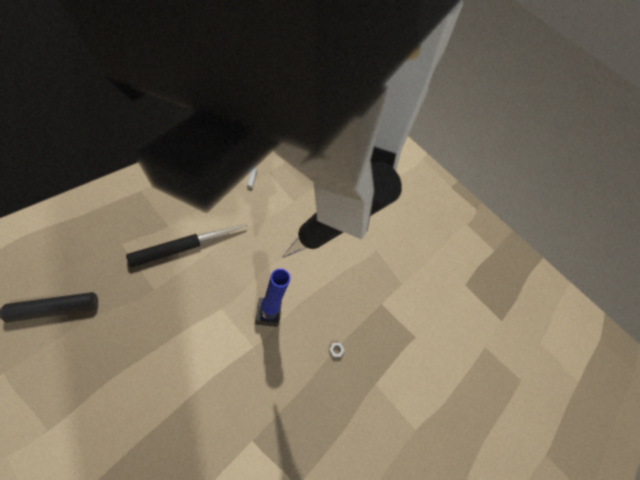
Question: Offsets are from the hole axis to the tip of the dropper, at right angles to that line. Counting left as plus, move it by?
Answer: -2.9 mm

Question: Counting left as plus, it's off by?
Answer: 2.9 mm

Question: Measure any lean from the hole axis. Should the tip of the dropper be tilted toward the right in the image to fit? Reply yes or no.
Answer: yes

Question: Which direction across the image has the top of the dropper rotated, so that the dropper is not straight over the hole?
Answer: Right

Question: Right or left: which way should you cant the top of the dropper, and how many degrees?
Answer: Left, 11 degrees

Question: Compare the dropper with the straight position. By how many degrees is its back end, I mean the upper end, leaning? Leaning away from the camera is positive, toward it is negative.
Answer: -11°

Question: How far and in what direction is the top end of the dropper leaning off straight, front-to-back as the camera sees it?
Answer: 11° toward the camera

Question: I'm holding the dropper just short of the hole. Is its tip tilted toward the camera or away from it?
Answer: Away from the camera.
